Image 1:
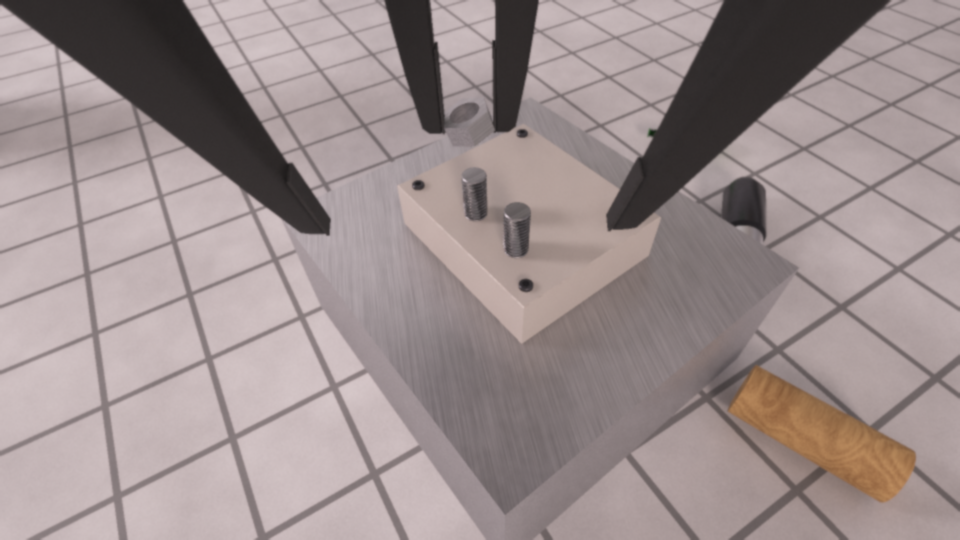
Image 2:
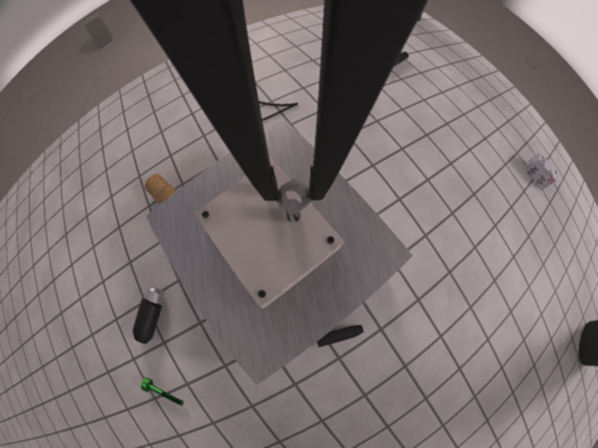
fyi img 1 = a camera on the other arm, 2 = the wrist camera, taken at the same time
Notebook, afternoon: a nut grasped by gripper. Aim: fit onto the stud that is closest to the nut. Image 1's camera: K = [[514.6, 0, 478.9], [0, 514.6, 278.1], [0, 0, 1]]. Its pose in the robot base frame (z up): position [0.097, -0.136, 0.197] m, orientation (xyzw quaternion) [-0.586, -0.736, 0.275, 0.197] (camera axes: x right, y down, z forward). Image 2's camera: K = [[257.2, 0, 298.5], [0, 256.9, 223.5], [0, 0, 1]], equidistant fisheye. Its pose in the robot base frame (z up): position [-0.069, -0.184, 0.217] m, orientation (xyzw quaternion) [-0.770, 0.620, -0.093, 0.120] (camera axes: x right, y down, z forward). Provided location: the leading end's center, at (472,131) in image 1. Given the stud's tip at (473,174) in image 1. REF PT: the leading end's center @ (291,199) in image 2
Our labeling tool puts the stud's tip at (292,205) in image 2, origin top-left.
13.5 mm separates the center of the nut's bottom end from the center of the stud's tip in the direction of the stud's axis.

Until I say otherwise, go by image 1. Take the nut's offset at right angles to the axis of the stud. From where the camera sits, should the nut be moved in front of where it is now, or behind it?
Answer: in front

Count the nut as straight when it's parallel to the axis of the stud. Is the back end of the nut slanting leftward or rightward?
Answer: It slants leftward.

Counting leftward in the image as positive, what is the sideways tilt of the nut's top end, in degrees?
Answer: 18°
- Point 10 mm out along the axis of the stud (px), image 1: (472,147)
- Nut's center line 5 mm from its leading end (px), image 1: (466,117)
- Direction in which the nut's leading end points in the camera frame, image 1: [0.34, 0.58, 0.74]
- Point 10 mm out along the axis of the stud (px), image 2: (292,197)
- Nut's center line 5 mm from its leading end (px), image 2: (294,195)
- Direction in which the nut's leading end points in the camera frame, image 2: [-0.30, 0.31, 0.90]
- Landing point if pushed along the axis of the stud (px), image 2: (292,210)
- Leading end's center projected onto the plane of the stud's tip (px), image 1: (474,169)
